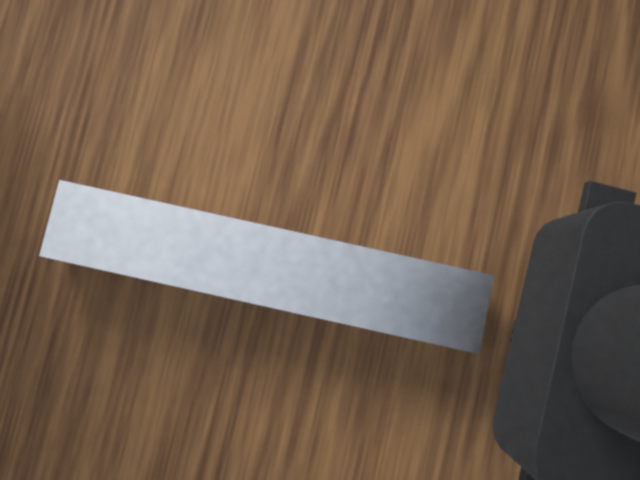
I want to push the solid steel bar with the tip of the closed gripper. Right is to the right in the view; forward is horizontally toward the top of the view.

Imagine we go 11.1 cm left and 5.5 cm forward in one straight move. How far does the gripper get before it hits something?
About 2.1 cm
